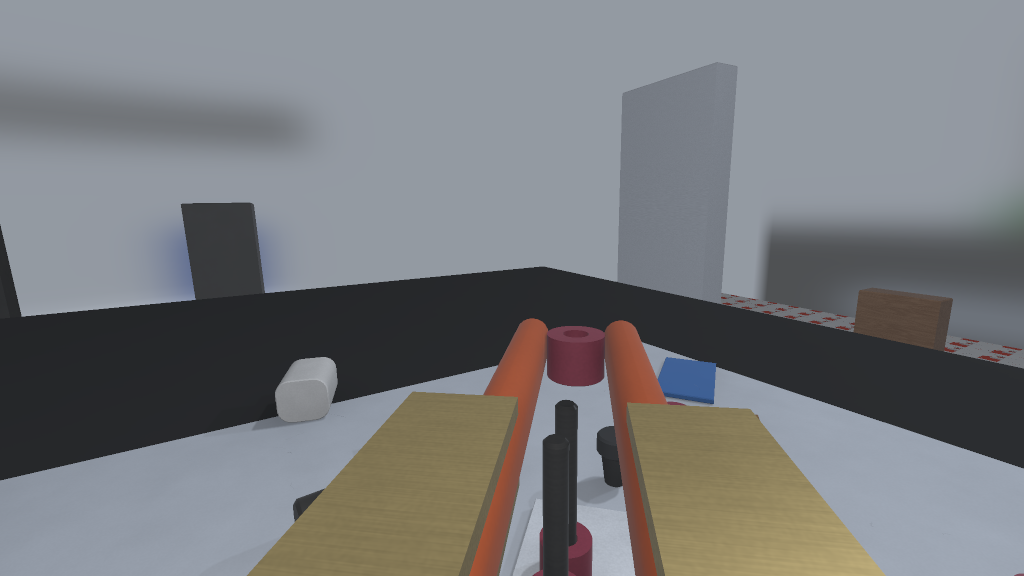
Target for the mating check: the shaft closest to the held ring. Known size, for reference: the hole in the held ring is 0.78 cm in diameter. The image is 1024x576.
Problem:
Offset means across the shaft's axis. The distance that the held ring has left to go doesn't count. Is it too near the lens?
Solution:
No

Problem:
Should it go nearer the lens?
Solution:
Yes

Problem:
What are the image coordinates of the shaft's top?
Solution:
(566, 403)

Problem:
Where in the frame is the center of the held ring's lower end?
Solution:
(575, 375)

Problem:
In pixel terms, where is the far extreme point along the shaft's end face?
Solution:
(566, 399)

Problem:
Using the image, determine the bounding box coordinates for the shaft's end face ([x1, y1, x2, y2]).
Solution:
[558, 399, 574, 406]

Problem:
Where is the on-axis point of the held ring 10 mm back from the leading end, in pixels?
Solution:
(575, 344)

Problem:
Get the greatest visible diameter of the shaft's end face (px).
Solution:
16 px

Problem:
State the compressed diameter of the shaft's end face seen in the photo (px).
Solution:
7 px

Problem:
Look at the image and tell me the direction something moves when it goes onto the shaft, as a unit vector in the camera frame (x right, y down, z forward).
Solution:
[0.02, 0.98, 0.19]

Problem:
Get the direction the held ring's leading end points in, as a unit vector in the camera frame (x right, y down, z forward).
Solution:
[0.02, 0.98, 0.19]

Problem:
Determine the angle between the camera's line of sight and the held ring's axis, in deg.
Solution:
68.1°

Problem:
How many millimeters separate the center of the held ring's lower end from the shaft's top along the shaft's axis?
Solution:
8.8 mm
